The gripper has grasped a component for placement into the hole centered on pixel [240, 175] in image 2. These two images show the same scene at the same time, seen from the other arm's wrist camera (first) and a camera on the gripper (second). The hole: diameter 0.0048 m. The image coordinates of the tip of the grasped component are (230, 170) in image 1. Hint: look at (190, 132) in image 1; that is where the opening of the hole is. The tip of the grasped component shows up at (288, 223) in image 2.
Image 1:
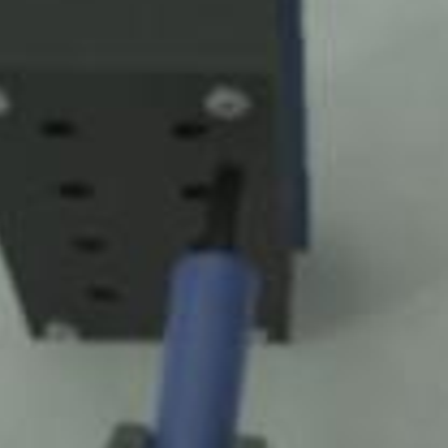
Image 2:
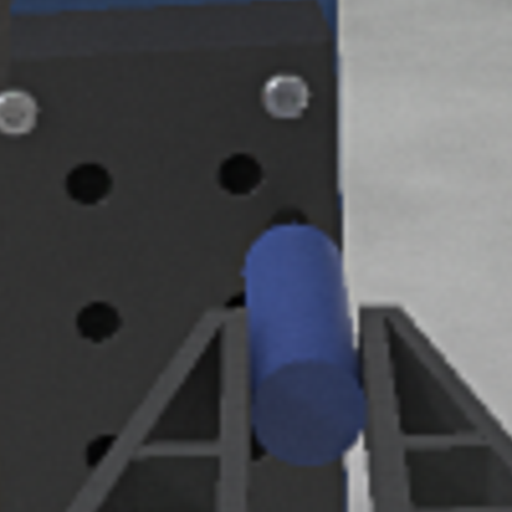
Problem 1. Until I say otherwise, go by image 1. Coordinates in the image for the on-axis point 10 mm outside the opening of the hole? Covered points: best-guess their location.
(186, 206)

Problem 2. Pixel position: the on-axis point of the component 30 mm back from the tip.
(201, 390)

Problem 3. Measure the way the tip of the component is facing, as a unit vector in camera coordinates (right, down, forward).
[0.11, -0.91, 0.39]

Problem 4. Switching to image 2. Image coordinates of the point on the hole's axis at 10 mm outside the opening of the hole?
(249, 209)

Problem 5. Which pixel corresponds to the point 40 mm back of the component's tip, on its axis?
(304, 371)

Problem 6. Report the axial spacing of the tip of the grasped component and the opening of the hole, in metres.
0.0024 m

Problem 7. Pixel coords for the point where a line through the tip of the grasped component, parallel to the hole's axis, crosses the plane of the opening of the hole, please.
(286, 214)

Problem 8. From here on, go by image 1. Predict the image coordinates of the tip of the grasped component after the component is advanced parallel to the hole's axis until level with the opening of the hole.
(231, 152)

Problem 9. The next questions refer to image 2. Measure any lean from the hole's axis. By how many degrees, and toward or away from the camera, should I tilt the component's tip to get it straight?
3 degrees, toward the camera.

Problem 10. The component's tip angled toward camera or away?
away

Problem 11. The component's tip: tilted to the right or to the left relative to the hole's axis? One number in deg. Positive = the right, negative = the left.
3

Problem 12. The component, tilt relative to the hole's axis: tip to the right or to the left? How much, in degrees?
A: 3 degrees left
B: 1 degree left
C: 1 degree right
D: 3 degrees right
D

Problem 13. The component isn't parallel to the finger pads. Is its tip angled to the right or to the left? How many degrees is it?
Left, 1 degree

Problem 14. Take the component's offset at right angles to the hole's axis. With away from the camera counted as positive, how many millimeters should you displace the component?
-5.8 mm

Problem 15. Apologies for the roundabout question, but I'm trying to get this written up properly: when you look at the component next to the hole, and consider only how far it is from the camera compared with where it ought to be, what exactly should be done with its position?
Move it closer to the camera

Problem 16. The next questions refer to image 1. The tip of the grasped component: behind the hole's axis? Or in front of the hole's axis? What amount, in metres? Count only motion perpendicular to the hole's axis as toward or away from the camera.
Behind, 0.0045 m

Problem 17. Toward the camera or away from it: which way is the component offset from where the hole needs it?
Away

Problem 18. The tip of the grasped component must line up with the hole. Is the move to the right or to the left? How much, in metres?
Left, 0.0051 m
